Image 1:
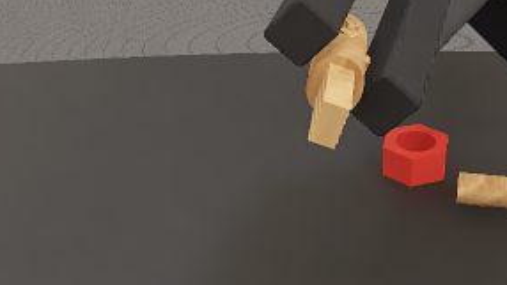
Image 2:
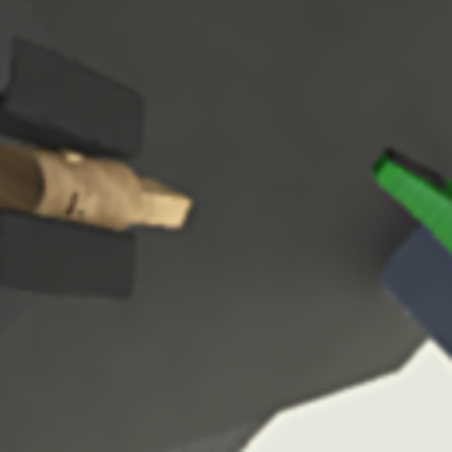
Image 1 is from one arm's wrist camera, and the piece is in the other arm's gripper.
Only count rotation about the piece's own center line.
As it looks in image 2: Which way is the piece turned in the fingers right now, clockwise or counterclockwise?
Clockwise
